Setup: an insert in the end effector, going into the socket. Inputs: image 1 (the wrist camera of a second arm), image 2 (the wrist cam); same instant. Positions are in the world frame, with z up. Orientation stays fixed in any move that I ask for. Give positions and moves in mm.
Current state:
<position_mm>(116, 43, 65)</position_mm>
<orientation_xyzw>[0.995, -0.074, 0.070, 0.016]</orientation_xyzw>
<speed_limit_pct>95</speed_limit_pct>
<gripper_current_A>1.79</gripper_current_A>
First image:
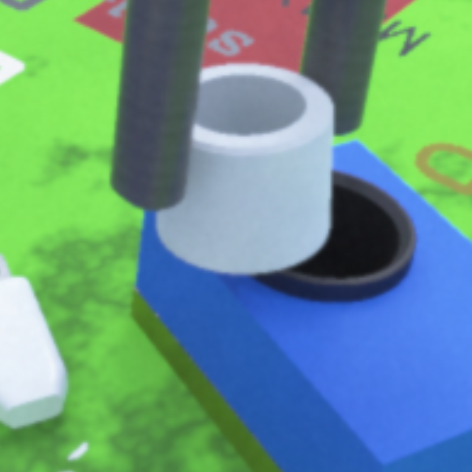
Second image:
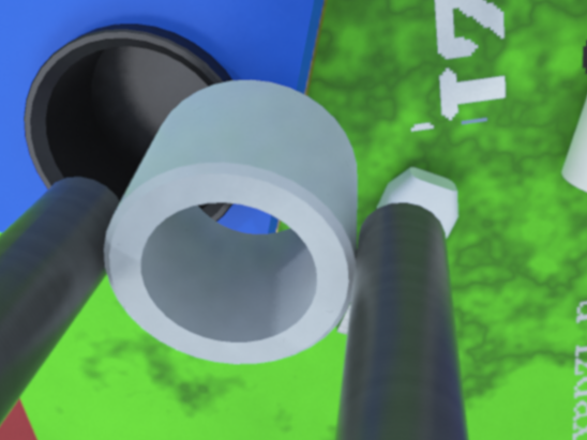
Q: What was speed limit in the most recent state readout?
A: 95%

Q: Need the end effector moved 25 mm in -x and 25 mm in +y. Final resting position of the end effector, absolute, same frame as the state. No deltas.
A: (91, 68, 65)
